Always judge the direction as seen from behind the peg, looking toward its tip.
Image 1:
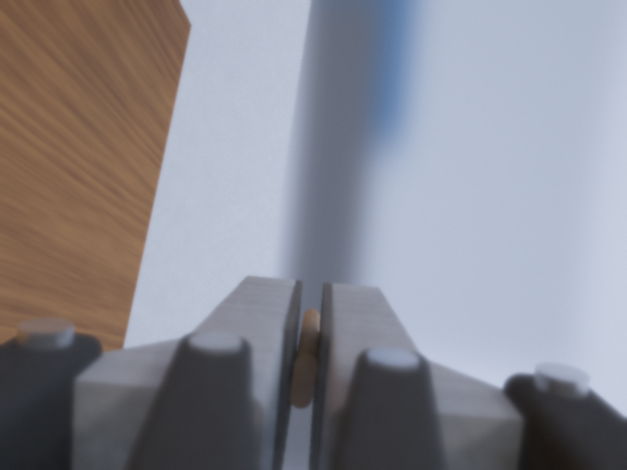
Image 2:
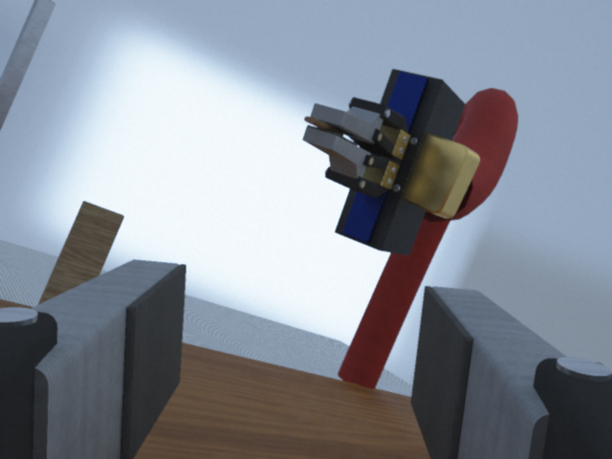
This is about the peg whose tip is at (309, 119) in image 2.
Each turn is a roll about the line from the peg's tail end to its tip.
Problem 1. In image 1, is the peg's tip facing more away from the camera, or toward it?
Away
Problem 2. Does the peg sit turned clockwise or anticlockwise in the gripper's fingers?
Clockwise
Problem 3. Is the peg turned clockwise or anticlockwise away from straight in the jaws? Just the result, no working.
Clockwise
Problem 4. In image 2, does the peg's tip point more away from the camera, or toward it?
Toward
